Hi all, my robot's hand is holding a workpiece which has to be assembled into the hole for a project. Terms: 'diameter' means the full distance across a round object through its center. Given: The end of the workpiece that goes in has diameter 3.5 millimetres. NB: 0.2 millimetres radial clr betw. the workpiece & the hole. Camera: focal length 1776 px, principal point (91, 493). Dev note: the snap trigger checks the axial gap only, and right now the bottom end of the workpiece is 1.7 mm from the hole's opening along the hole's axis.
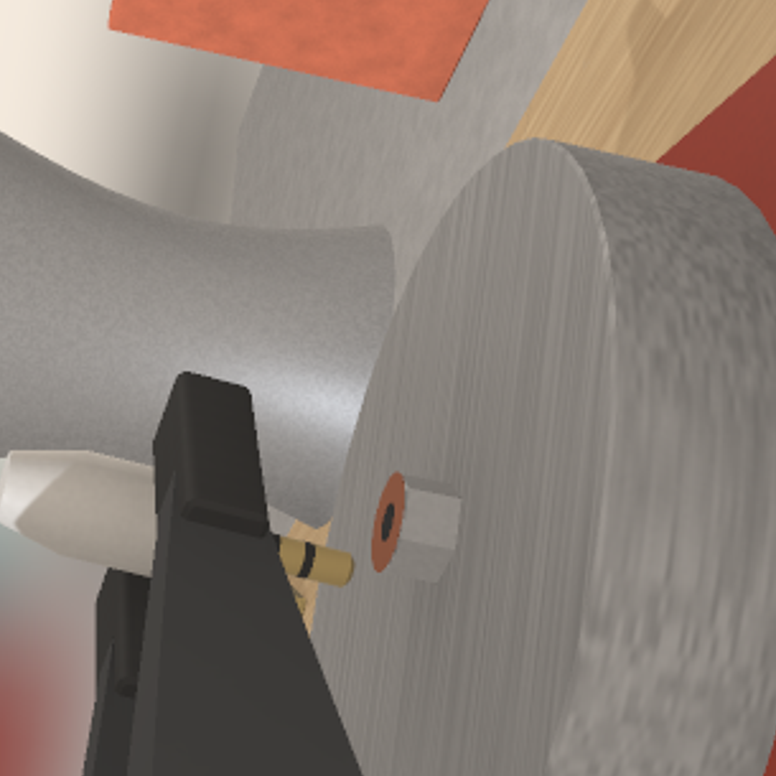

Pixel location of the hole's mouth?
(388, 522)

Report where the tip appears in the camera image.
(349, 571)

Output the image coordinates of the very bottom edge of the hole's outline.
(384, 542)

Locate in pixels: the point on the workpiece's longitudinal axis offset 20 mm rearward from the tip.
(151, 522)

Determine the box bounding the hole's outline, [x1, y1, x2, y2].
[381, 502, 394, 542]

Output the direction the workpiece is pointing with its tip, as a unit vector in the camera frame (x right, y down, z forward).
[0.96, 0.24, 0.14]

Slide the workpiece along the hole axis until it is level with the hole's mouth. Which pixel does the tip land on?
(367, 574)

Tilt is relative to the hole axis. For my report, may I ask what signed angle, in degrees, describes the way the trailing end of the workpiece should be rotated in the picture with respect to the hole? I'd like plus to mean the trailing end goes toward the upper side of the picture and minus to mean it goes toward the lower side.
-3°

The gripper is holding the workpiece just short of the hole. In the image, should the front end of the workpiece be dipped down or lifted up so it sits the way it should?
up

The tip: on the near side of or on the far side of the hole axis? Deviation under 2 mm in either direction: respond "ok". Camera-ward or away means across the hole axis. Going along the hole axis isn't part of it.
Far side

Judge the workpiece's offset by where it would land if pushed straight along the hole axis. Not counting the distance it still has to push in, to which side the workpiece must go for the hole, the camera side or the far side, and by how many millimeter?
To the camera side, 3.8 mm.

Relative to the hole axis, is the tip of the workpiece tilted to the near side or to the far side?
Far side
